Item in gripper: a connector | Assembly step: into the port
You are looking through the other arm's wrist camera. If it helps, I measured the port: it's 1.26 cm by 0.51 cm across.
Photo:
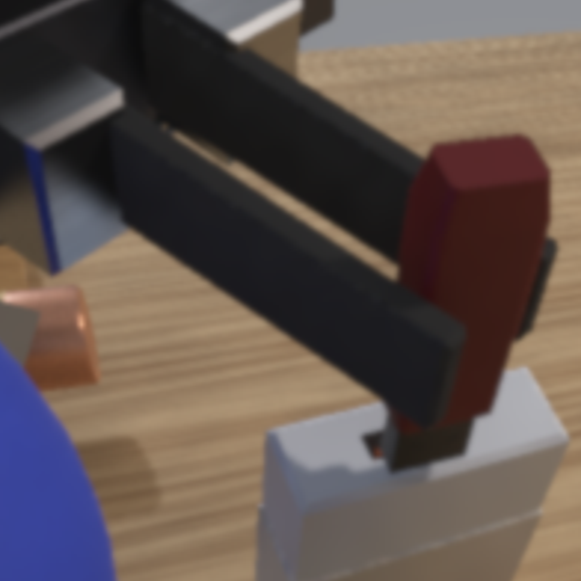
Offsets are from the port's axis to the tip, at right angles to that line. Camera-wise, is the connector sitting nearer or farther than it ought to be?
nearer
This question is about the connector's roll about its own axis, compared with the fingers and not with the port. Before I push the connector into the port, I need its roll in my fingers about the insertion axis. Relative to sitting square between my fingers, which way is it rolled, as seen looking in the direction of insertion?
Clockwise
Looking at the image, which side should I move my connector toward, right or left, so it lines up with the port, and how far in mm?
Left, 3.2 mm
